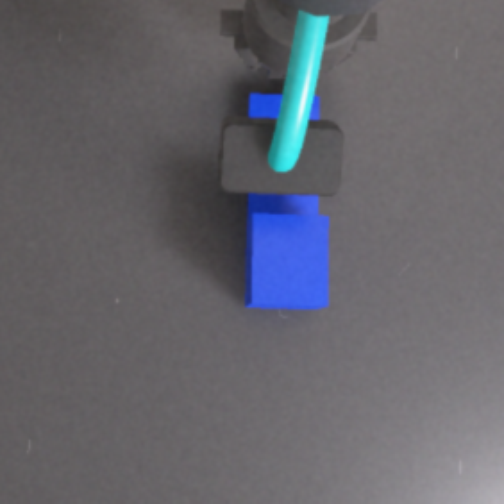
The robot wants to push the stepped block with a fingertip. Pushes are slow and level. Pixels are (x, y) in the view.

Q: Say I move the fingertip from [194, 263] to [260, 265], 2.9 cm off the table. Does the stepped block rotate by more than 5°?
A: Yes
